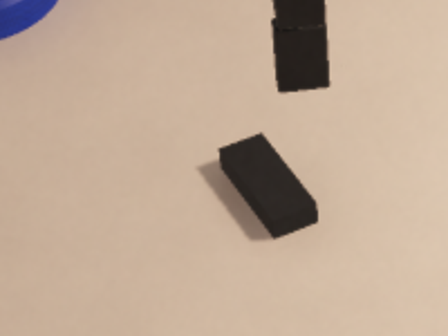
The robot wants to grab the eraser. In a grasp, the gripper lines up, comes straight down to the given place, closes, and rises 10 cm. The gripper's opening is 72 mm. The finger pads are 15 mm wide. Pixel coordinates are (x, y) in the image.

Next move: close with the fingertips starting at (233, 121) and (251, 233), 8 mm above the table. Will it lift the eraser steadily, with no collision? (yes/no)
no
